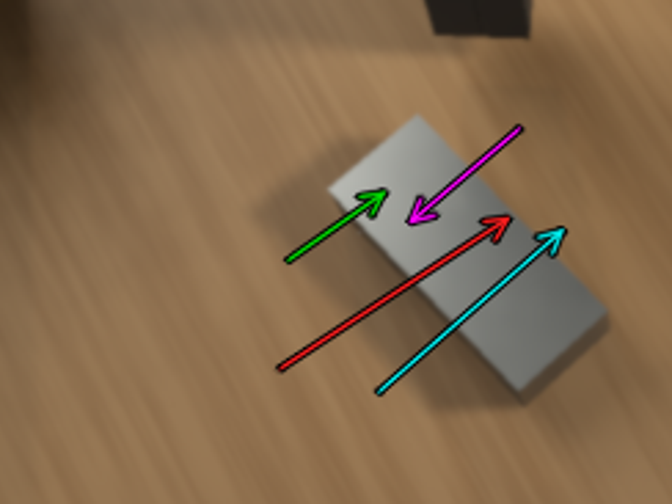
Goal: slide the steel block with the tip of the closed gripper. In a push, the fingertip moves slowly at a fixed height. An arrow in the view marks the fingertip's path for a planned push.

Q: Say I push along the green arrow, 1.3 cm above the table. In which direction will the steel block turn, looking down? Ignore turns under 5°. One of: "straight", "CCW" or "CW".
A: CW

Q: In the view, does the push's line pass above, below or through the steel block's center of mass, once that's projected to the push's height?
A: Above it

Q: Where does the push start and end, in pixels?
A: From (288, 260) to (383, 193)
